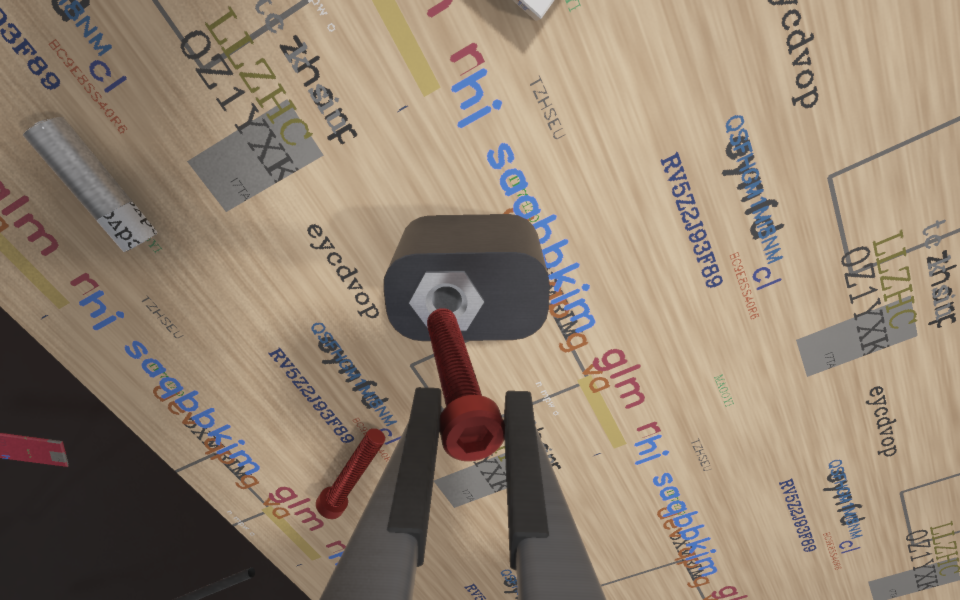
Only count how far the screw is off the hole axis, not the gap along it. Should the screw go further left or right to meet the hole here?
right
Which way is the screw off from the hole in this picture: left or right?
left
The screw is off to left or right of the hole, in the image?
Left
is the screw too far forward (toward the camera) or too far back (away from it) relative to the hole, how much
too far back, 2.6 mm
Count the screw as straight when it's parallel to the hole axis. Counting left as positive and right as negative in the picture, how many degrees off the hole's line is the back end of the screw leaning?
-12°
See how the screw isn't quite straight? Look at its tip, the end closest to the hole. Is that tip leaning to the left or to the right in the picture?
Left
